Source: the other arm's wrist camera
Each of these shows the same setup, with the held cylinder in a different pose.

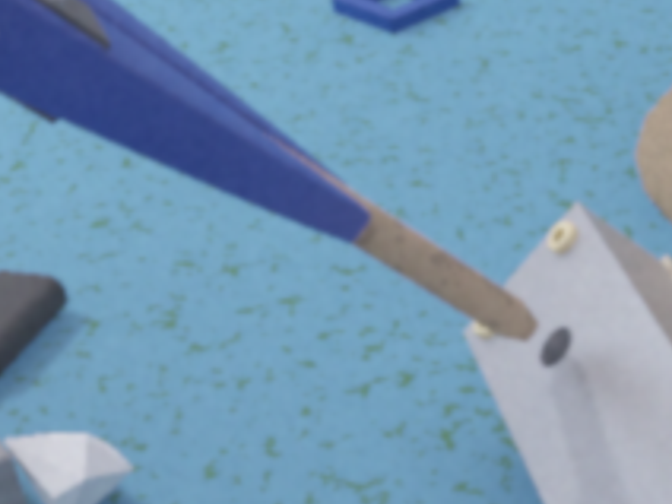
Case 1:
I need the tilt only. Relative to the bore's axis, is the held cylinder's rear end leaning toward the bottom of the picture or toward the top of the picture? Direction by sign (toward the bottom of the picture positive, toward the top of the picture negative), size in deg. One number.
0
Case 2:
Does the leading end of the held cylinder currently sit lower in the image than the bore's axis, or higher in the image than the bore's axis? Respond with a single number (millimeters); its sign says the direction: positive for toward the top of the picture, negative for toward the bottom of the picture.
0
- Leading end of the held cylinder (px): (529, 330)
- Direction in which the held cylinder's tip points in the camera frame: [0.69, 0.45, 0.57]
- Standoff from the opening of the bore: 6 mm

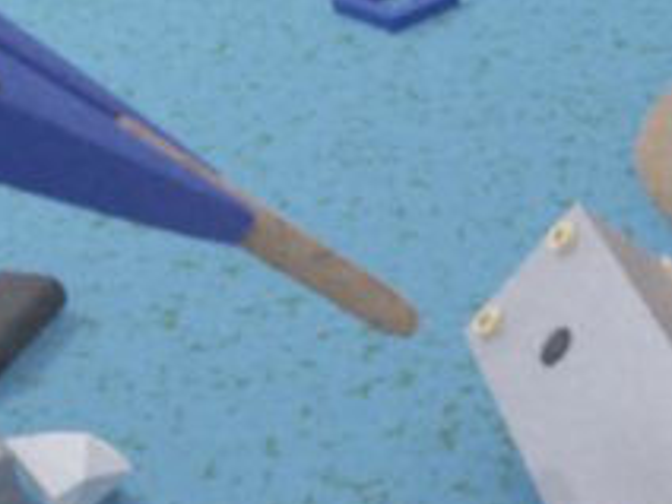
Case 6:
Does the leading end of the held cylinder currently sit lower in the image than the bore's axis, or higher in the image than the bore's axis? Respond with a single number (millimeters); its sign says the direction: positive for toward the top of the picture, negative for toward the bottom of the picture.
-9
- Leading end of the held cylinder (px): (411, 325)
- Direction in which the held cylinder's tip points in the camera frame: [0.60, 0.42, 0.68]
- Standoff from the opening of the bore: 24 mm

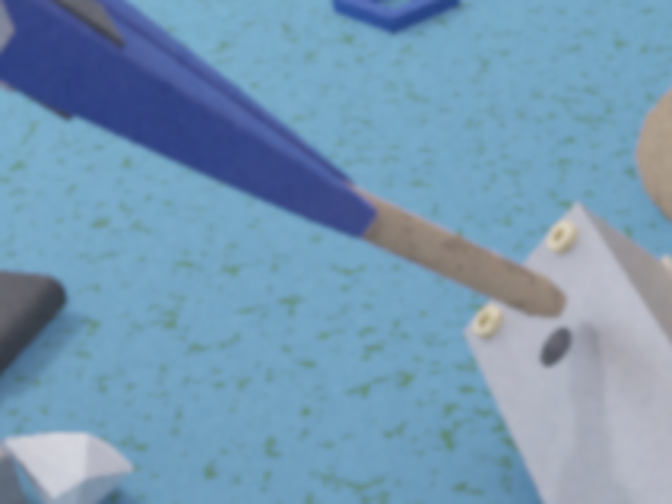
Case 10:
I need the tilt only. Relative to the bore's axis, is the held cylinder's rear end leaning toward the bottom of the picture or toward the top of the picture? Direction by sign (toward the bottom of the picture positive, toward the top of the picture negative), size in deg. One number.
8
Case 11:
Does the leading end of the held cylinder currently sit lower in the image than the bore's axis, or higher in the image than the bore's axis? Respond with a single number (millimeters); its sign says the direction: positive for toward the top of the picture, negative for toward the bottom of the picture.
6
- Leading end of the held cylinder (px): (560, 306)
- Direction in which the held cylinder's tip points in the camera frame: [0.81, 0.37, 0.46]
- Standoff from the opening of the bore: 4 mm

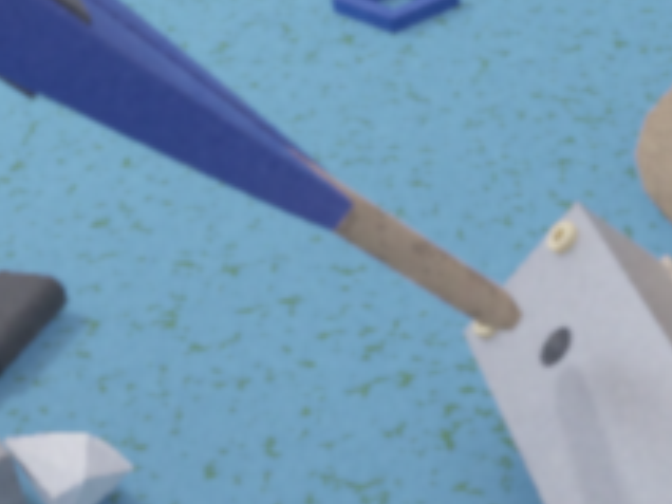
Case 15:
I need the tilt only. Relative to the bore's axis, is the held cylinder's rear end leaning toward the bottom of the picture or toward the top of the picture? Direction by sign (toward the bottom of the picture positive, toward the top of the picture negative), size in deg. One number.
0
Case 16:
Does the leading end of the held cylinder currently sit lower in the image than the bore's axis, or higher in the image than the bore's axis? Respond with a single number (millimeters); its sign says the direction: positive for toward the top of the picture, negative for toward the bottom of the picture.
0
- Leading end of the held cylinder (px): (513, 319)
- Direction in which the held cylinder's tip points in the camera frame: [0.69, 0.45, 0.57]
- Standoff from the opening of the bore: 10 mm

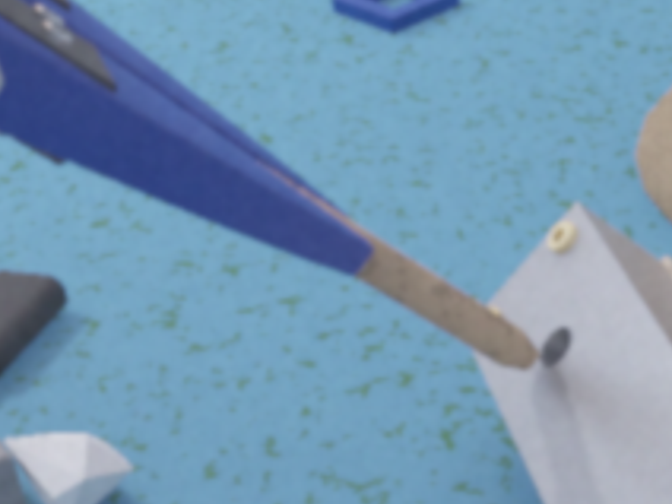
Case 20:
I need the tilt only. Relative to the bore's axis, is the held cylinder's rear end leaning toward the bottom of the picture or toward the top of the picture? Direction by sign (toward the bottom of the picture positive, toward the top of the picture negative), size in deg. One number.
0
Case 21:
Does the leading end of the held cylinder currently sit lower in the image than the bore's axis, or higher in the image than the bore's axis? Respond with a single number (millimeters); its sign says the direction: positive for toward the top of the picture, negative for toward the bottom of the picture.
-4
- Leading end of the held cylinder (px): (529, 358)
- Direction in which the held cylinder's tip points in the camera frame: [0.69, 0.45, 0.57]
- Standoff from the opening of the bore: 2 mm

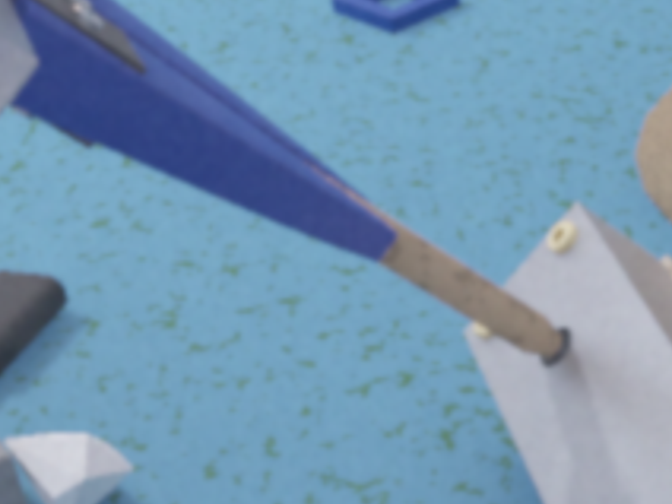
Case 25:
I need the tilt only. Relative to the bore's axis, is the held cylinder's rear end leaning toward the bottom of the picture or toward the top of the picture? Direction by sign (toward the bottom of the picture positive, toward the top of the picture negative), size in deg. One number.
0
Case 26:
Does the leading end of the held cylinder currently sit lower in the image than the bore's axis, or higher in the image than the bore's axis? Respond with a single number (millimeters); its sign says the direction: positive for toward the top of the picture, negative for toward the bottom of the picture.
0
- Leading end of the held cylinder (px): (551, 345)
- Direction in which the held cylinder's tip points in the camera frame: [0.69, 0.45, 0.57]
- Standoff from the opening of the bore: 1 mm

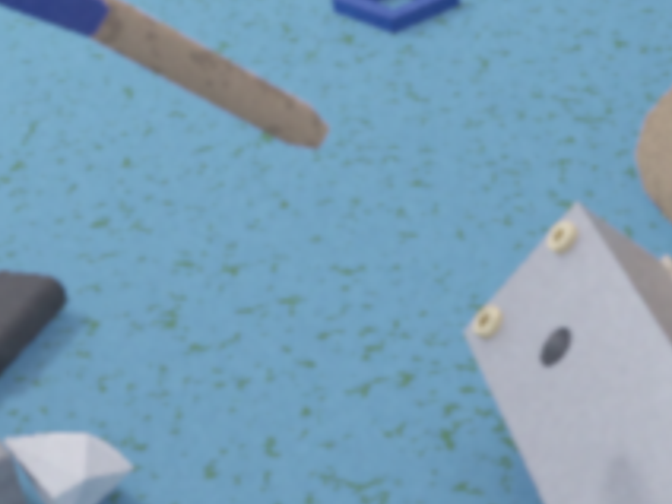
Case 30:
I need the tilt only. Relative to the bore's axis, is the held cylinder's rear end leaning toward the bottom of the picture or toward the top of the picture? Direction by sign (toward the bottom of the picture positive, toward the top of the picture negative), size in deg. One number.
5
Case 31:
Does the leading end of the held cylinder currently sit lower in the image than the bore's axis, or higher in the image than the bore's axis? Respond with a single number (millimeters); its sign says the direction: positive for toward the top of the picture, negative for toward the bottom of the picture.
8
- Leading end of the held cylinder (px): (321, 137)
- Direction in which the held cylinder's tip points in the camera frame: [0.75, 0.40, 0.52]
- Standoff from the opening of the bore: 50 mm

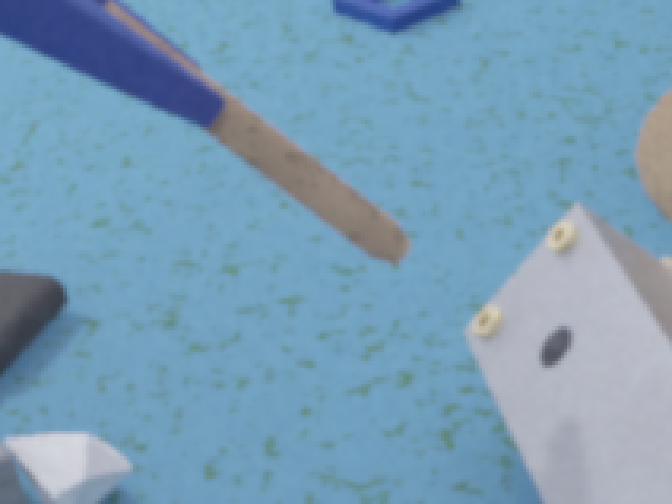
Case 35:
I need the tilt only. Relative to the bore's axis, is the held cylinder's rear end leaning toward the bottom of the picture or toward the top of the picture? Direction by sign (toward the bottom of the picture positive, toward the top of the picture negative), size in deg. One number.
-5
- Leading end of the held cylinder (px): (404, 255)
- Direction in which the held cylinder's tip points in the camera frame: [0.77, 0.60, 0.23]
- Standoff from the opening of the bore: 29 mm
